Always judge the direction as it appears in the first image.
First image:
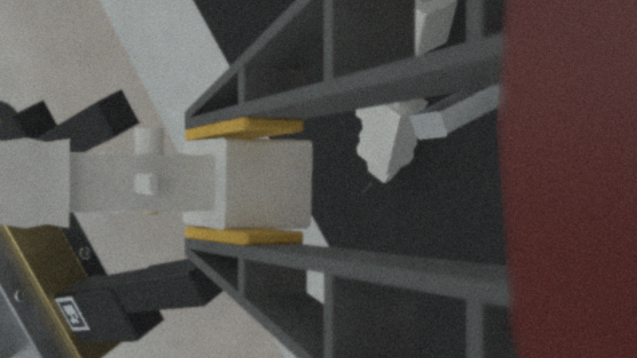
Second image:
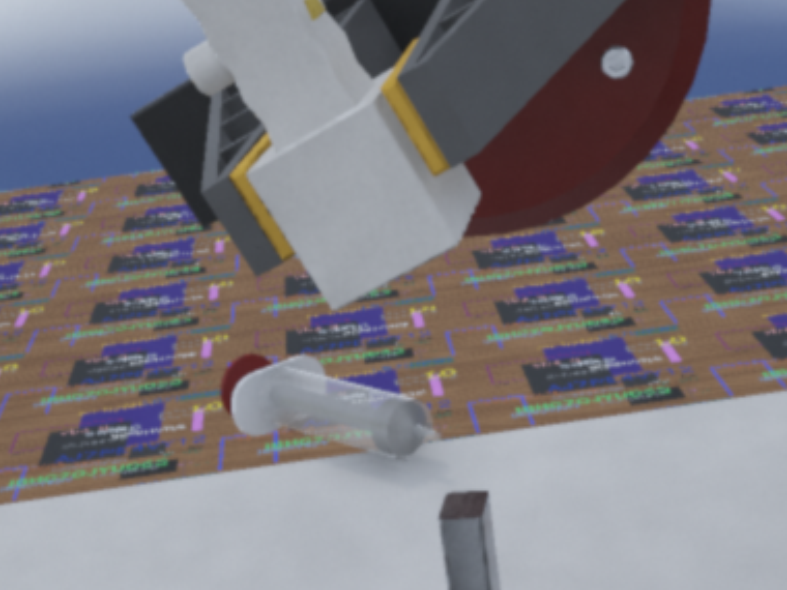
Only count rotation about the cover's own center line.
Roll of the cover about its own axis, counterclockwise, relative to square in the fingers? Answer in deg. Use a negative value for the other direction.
-2
